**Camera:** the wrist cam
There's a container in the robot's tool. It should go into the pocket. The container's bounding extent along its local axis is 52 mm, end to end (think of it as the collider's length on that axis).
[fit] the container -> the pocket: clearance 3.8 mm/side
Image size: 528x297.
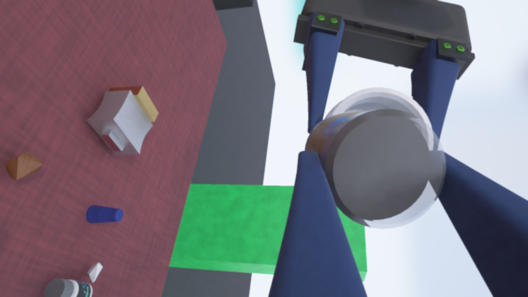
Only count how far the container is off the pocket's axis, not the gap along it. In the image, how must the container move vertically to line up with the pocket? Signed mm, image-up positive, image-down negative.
+7.1 mm
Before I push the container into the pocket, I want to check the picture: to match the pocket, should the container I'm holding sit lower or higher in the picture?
higher
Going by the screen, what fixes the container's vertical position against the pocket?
Bring it higher
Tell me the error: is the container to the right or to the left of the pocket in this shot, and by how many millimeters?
To the left, 19.2 millimeters
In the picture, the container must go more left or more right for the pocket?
More right
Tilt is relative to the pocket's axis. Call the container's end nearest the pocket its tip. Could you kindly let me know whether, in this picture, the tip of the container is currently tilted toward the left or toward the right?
The tip is tilted toward the left.
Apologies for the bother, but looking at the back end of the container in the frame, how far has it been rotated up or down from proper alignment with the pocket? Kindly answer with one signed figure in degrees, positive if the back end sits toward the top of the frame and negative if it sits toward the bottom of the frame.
-9°
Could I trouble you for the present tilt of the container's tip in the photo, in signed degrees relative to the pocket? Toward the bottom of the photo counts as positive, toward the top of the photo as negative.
-9°
